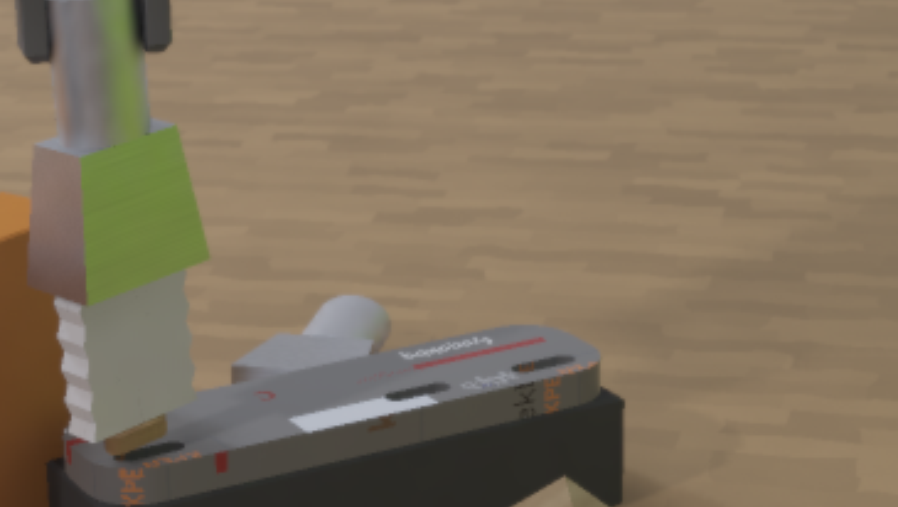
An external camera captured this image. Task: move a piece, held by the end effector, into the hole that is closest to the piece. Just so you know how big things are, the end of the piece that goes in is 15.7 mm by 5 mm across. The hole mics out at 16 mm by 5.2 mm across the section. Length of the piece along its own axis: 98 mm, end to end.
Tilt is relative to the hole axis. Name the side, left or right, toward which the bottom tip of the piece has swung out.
right

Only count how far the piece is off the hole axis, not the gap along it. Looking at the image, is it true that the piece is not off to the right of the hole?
Yes

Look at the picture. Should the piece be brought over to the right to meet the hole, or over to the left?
right

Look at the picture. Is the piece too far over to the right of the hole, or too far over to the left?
left

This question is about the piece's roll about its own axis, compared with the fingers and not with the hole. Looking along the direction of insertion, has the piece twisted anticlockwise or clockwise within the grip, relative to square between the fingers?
anticlockwise

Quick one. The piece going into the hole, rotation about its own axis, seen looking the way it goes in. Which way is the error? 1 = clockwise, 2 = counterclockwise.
2
